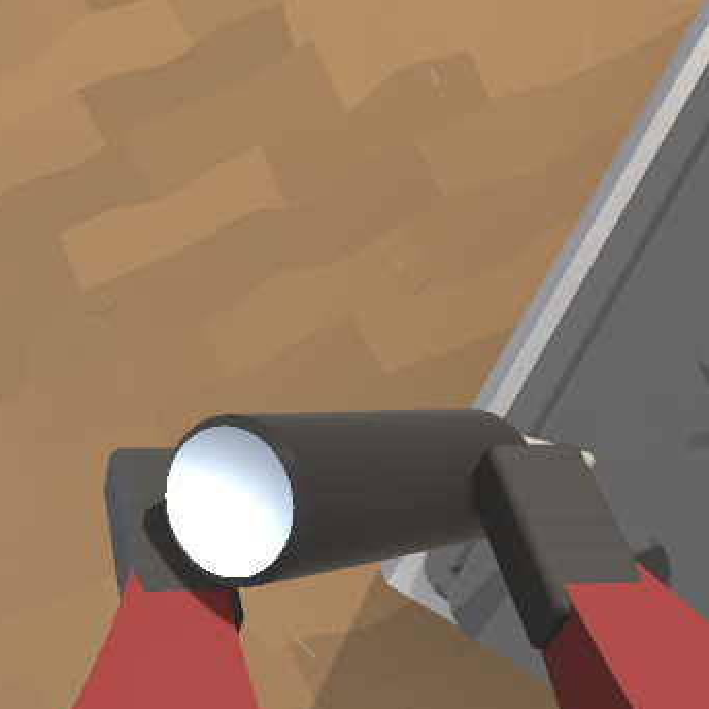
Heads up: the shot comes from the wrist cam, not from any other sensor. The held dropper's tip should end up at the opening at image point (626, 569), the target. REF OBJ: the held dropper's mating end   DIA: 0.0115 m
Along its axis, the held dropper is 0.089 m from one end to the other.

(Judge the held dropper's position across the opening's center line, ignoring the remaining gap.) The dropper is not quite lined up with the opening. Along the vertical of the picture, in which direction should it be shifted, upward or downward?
Downward
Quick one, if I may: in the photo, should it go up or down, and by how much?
Down, 15.8 mm
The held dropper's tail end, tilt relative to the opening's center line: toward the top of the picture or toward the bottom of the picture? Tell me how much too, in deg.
0.1° up
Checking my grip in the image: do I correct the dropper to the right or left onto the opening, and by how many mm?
Right, 6.3 mm
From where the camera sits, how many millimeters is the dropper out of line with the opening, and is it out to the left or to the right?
6.3 mm, to the left
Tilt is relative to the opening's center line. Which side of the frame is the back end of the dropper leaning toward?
Left
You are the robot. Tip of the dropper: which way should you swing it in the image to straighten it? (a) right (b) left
b
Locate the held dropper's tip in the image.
(585, 460)
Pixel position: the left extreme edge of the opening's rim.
(578, 568)
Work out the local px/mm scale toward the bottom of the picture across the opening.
7.2
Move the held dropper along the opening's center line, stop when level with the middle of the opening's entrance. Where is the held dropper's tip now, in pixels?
(572, 457)
